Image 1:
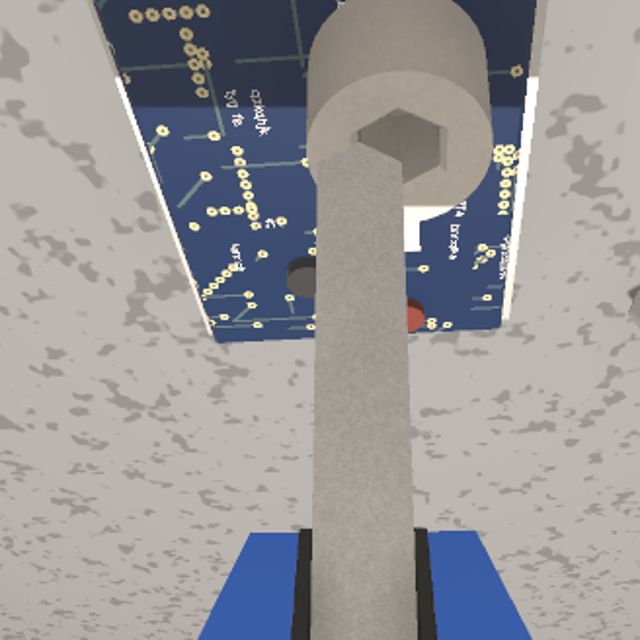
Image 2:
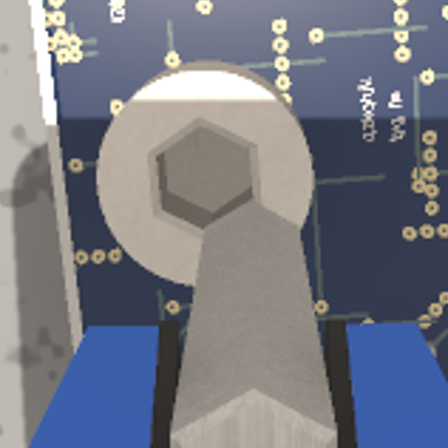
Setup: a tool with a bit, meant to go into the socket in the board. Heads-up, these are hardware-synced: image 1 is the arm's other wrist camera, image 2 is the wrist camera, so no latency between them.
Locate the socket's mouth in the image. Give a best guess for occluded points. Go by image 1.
[399, 154]

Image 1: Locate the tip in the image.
[359, 177]

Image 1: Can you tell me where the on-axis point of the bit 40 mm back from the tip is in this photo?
[363, 525]

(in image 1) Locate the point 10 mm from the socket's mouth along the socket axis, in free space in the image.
[401, 223]

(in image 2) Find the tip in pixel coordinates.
[251, 251]

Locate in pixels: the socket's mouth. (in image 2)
[204, 181]

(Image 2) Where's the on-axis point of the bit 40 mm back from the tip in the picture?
[253, 385]

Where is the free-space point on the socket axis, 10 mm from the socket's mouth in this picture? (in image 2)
[201, 198]

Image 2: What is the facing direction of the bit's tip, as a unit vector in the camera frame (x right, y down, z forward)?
[-0.01, -0.31, 0.95]

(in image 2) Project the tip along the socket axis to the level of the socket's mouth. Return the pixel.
[251, 233]

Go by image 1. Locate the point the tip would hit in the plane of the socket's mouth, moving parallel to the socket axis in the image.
[359, 115]

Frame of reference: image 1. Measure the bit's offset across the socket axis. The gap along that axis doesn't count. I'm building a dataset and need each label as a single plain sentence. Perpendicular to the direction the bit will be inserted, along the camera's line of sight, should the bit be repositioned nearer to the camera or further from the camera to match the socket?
It should be repositioned further from the camera.

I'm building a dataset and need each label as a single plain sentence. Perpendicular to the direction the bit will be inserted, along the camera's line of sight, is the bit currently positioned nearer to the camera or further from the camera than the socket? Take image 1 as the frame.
It is positioned nearer to the camera.

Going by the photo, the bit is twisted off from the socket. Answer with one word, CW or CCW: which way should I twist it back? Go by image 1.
CCW

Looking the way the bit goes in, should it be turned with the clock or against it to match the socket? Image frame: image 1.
Against it
